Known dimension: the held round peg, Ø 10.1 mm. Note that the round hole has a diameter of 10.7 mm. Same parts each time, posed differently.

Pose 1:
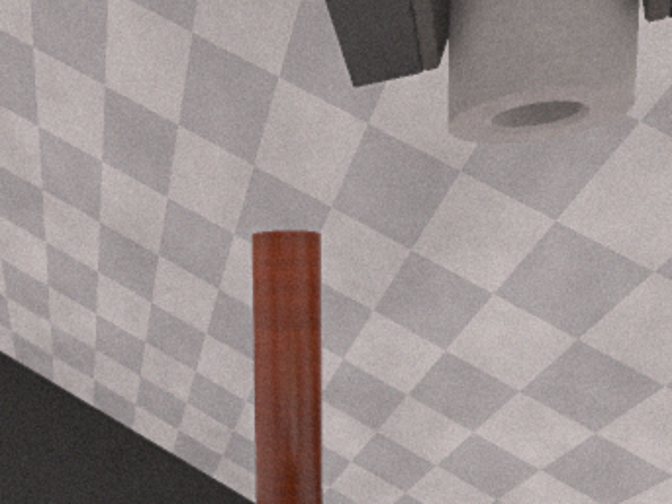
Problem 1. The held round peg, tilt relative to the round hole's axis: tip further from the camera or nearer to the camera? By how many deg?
0 deg

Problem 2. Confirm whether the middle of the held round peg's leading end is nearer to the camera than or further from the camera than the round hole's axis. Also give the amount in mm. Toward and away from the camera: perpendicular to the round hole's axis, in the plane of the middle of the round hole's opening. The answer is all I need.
0.9 mm further

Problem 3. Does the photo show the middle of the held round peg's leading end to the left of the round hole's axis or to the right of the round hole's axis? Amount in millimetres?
32.7 mm left

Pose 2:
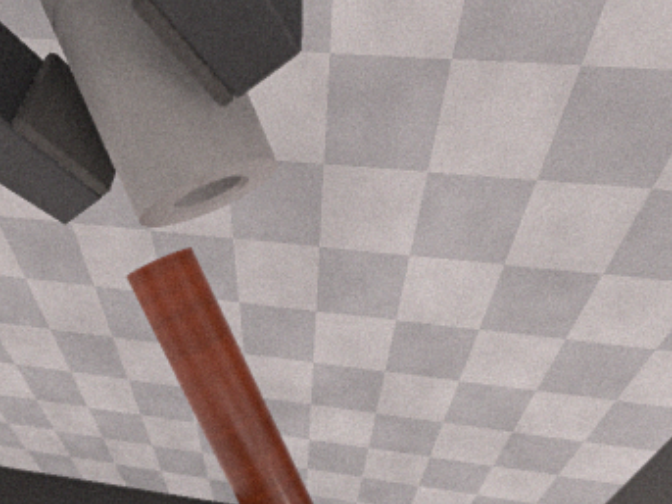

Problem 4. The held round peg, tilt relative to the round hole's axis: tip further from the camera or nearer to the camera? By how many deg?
3 deg nearer

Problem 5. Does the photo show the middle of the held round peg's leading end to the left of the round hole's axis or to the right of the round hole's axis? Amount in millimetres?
10.3 mm left

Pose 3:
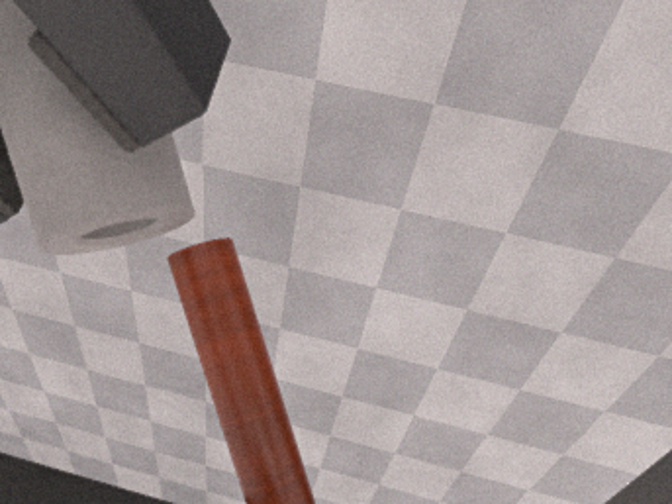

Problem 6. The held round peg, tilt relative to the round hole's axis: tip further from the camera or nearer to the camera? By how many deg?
2 deg further

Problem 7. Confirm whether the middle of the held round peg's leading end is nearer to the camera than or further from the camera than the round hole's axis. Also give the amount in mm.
3.7 mm further

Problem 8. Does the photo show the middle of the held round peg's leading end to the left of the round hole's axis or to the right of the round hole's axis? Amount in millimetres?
10.0 mm right

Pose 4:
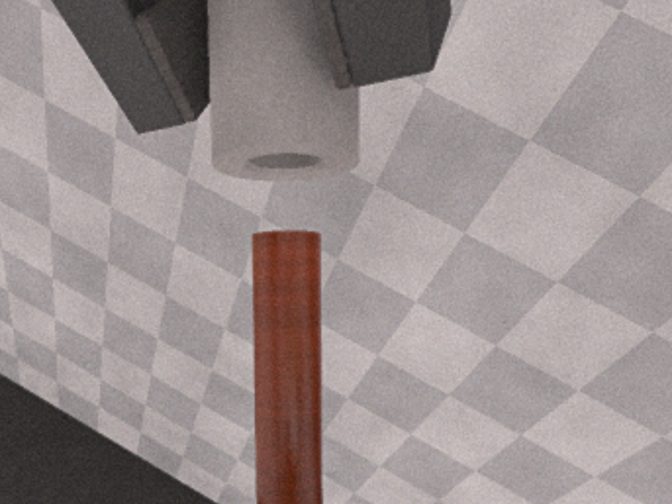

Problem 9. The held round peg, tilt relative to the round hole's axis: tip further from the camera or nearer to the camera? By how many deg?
0 deg

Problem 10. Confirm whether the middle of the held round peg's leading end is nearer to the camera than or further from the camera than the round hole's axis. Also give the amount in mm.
0.0 mm

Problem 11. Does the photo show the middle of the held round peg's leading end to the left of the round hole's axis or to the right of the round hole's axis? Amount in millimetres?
0.0 mm

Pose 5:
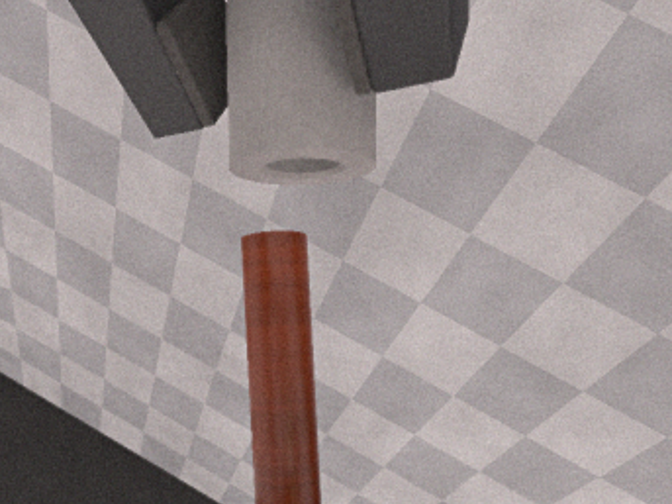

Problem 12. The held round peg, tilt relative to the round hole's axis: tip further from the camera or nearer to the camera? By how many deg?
4 deg further

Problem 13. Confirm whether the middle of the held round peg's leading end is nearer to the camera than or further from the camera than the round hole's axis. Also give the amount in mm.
2.8 mm further

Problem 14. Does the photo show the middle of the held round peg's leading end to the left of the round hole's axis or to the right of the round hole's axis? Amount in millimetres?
4.3 mm left

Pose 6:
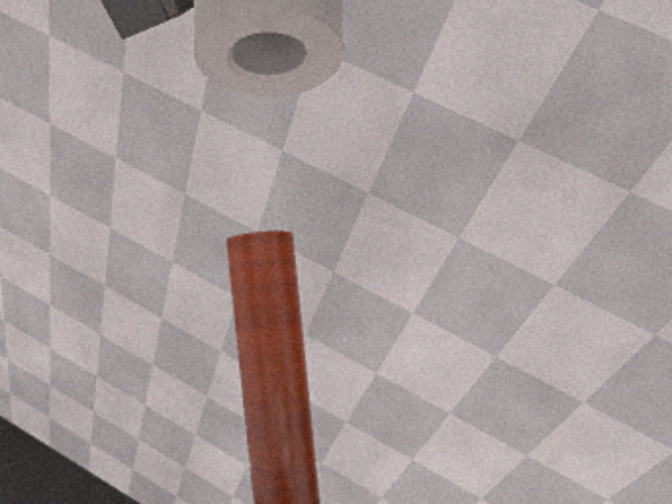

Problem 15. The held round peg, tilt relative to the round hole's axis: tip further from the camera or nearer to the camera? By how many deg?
5 deg nearer

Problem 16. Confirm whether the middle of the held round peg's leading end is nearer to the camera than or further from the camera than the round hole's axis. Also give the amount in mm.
4.2 mm further

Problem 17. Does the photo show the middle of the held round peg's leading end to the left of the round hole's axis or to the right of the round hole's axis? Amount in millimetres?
1.6 mm left

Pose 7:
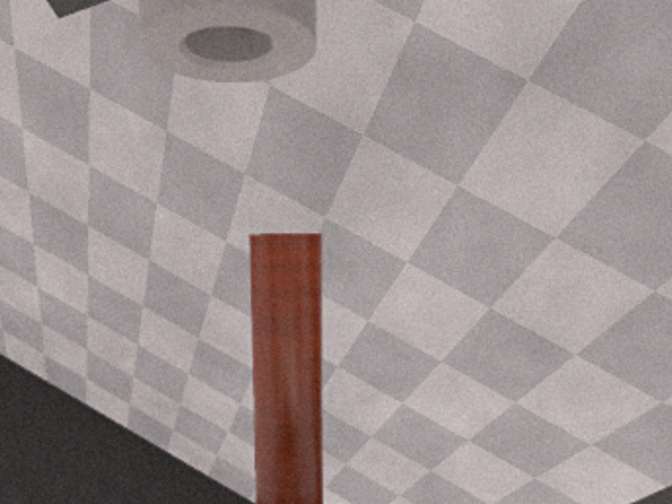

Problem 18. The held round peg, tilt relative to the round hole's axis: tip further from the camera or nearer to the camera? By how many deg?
3 deg nearer

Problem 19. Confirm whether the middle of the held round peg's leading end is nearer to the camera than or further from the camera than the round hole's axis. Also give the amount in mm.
5.7 mm further

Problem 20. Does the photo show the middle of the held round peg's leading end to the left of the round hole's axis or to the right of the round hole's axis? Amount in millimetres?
6.8 mm right

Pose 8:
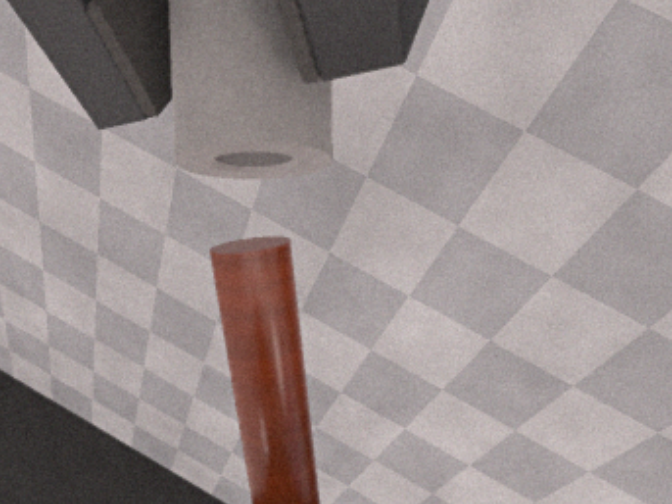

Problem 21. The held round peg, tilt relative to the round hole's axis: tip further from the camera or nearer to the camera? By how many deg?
14 deg nearer

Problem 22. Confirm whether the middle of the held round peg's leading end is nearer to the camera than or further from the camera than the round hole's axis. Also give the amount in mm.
7.2 mm nearer

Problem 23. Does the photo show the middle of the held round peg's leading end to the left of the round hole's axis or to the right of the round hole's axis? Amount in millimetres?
0.7 mm left
